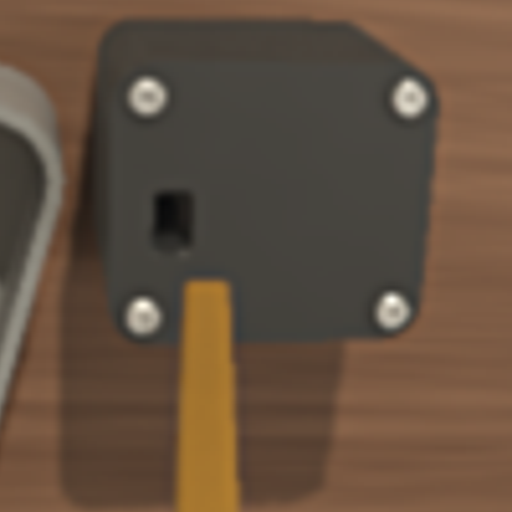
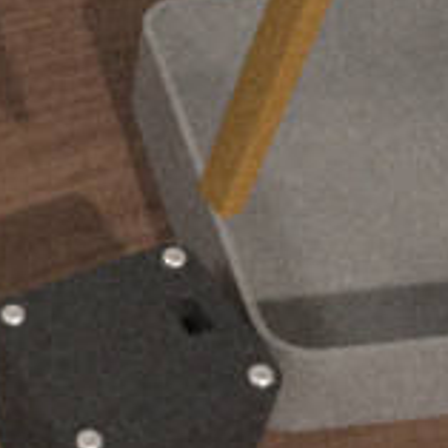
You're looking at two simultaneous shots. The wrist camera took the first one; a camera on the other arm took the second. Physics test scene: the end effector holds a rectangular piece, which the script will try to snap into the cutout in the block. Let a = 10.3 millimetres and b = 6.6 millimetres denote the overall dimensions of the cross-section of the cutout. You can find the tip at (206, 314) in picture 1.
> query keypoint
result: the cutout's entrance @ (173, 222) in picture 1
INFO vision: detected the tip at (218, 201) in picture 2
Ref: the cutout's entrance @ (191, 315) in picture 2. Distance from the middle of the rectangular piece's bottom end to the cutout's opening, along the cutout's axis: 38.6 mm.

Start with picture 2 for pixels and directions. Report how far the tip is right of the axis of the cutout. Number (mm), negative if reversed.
0
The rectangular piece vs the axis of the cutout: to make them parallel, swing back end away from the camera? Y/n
no
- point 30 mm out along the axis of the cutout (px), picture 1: (196, 291)
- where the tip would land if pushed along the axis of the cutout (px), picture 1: (174, 221)
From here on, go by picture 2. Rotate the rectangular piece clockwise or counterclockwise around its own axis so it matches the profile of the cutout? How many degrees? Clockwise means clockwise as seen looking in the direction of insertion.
clockwise, 2°
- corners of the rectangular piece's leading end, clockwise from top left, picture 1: (188, 285), (223, 285), (223, 343), (189, 343)
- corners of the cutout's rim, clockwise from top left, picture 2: (167, 303), (192, 294), (216, 327), (190, 336)
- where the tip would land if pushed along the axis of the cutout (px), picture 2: (191, 315)
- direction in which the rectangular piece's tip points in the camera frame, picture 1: [0.00, -0.34, 0.94]
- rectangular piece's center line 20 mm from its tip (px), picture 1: (206, 378)
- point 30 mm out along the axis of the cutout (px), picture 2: (212, 228)
